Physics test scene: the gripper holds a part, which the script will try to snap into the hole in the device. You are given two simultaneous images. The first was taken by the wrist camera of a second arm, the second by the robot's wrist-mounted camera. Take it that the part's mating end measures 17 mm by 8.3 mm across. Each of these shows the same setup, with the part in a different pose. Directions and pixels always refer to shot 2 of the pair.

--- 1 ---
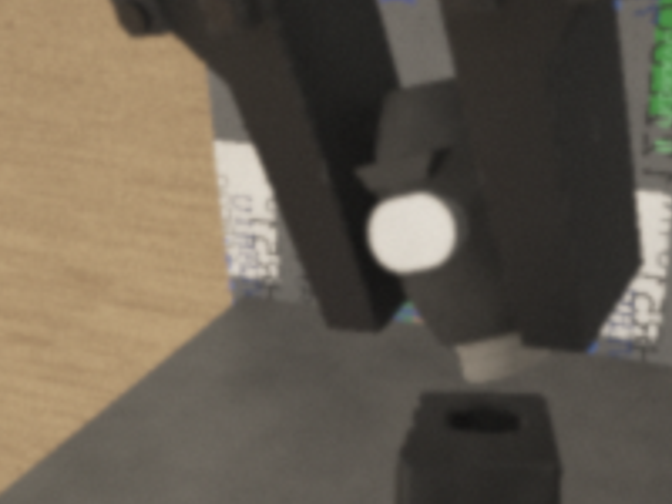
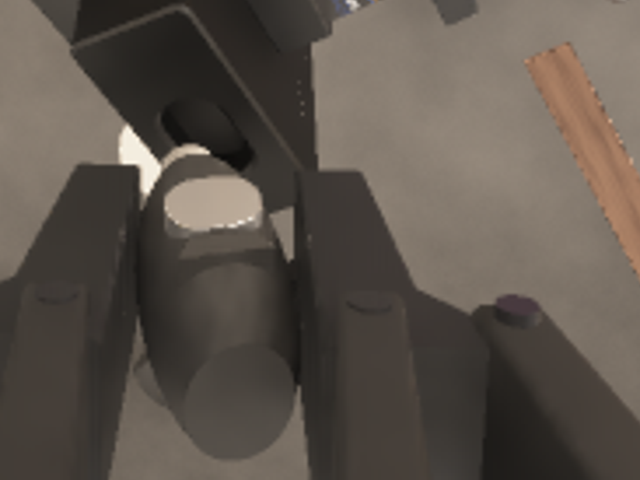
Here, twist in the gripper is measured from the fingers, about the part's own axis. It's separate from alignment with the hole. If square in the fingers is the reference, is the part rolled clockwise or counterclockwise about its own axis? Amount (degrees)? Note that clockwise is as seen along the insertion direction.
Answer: counterclockwise, 1 degree
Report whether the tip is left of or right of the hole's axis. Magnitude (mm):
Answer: left, 3 mm
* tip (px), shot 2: (187, 185)
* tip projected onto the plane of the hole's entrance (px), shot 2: (189, 149)
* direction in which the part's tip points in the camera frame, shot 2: [-0.15, -0.55, 0.82]

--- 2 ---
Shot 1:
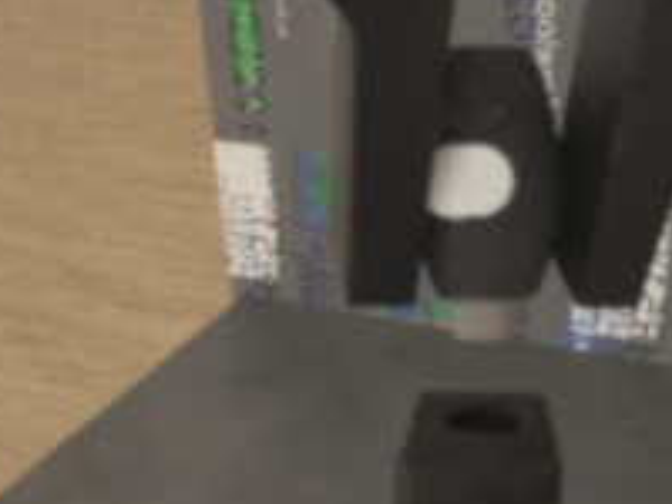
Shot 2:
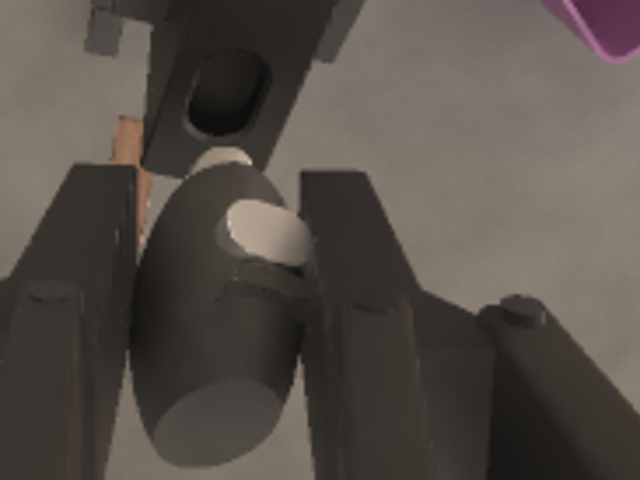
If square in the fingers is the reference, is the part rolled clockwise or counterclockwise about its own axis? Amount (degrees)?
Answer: clockwise, 25 degrees
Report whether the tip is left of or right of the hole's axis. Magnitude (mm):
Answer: left, 2 mm
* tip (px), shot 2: (212, 180)
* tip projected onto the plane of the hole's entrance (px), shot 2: (213, 129)
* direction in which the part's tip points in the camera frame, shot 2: [0.01, -0.65, 0.76]
